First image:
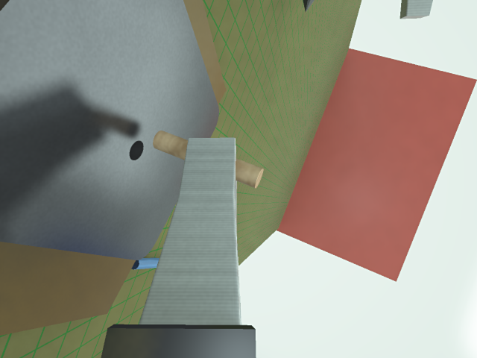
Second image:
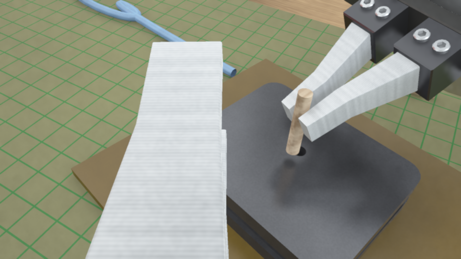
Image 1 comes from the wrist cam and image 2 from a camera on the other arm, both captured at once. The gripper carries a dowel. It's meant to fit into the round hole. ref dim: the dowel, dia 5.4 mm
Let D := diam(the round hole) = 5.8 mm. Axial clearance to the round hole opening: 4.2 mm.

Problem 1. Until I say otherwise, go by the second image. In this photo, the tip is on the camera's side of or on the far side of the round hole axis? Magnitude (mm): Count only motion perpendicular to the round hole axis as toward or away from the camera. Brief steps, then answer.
The second image: tip at (292, 150), round hole at (299, 150)
The first image: tip at (159, 139), round hole at (136, 150)
Let g be the gap along the axis, d the offset away from the second image's camera, and s the offset to the right in the second image
s ≈ -2.8 mm
In the second image it looks -0.4 mm out along the axis: 0.69 g + 0.73 d + 0.01 s = -0.4
In the first image it looks -5.1 mm across the axis (down is positive): 0.96 d + 0.29 s = -5.1
Solving: g = 4.2 mm, d = -4.5 mm
Answer: camera's side, 4.5 mm
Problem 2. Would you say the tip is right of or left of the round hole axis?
left
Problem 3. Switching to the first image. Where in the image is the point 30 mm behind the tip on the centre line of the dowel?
(257, 177)
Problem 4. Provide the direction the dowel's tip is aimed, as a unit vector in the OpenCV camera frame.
[-0.90, -0.36, 0.24]
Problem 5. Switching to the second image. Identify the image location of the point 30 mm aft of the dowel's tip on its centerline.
(305, 93)
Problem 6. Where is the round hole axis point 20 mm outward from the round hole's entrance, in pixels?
(307, 116)
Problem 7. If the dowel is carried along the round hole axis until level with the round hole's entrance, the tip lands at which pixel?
(290, 157)
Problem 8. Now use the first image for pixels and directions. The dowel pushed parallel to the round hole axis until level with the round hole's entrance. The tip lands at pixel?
(146, 134)
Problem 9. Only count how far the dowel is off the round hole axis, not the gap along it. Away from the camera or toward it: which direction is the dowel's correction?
Toward the camera.
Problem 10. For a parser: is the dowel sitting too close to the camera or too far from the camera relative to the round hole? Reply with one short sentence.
It is too far from the camera.
